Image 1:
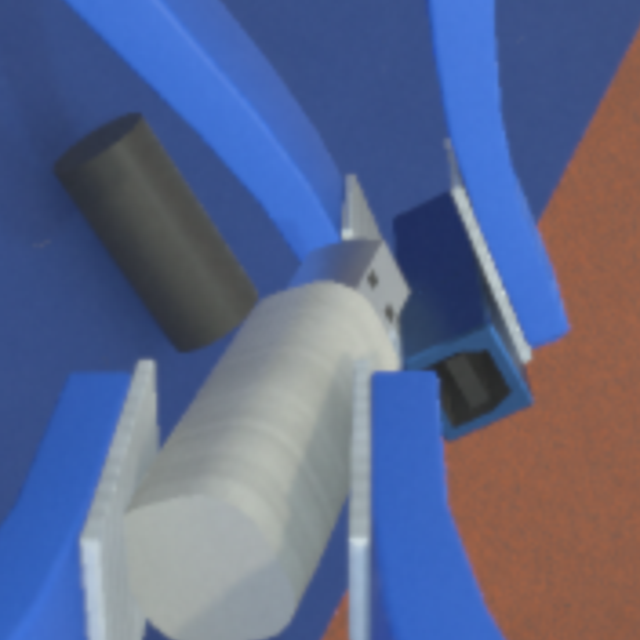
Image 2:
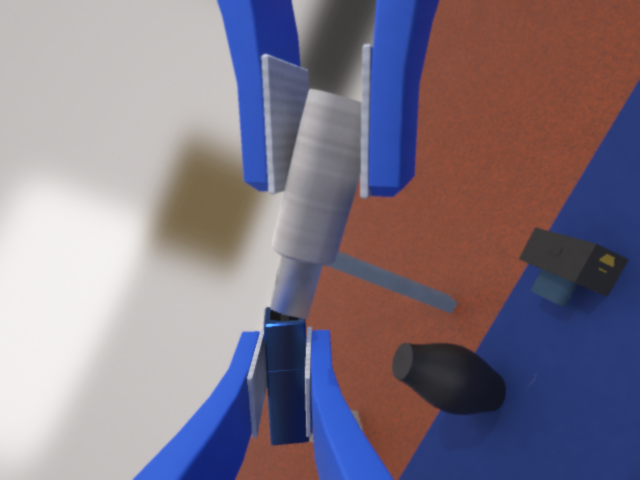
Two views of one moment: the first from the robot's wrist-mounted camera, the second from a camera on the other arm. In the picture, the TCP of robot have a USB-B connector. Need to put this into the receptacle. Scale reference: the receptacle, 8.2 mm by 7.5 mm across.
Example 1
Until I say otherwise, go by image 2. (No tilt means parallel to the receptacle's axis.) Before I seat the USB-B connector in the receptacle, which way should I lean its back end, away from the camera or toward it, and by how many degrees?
Away from the camera, by 4.9 degrees.

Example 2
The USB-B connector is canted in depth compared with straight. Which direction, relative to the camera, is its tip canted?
Away from the camera

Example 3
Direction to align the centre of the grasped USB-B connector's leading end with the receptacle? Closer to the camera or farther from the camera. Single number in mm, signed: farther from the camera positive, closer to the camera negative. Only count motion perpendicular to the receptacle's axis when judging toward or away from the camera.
22.3

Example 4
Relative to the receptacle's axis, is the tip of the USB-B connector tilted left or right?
left

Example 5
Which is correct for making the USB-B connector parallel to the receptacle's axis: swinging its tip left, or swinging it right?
right

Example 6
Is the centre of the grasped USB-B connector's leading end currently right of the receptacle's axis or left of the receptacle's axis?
right
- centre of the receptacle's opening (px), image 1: (468, 385)
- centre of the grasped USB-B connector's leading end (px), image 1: (362, 275)
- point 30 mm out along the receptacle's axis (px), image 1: (496, 577)
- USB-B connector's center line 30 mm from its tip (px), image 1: (252, 479)
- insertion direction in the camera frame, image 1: [-0.02, -0.31, 0.95]
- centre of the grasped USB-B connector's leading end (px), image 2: (288, 306)
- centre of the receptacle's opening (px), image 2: (284, 314)
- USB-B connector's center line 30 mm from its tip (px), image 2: (327, 158)
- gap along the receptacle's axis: 12.0 mm
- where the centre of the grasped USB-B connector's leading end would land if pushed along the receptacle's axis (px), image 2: (290, 360)
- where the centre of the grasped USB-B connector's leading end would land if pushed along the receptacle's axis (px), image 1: (362, 219)

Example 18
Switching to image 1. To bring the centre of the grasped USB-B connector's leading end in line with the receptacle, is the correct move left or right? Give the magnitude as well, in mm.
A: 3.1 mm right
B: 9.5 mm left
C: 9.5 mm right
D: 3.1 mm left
C

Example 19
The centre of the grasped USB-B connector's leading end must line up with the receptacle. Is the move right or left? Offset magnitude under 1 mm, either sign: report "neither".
right
